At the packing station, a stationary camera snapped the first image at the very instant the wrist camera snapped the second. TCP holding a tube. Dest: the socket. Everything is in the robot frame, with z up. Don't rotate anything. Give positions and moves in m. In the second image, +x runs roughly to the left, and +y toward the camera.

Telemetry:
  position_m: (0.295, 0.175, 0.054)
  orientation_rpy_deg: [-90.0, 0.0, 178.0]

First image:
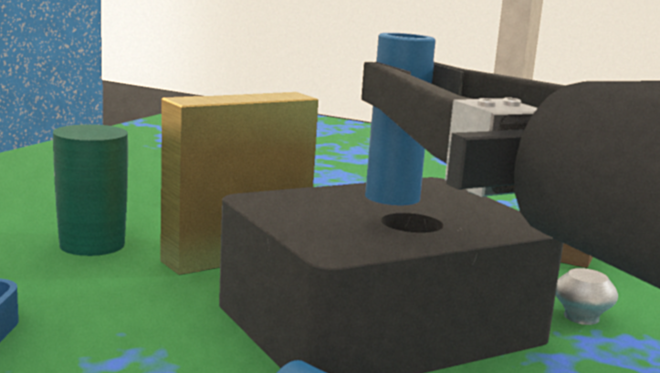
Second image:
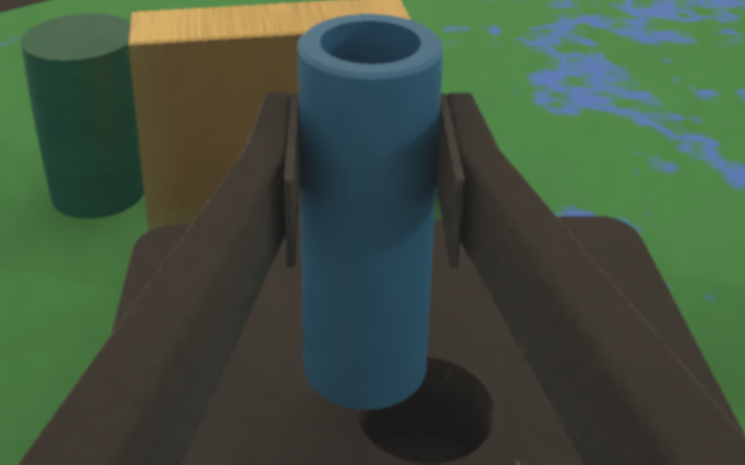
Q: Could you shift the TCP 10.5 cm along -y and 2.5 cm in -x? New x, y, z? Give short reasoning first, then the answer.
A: Now at (0.295, 0.175, 0.054)
Move by (-0.025, -0.105, 0.000)
x: 0.295 - 0.025 = 0.270
y: 0.175 - 0.105 = 0.070
z: 0.054 + 0.000 = 0.054
Answer: (0.270, 0.070, 0.054)
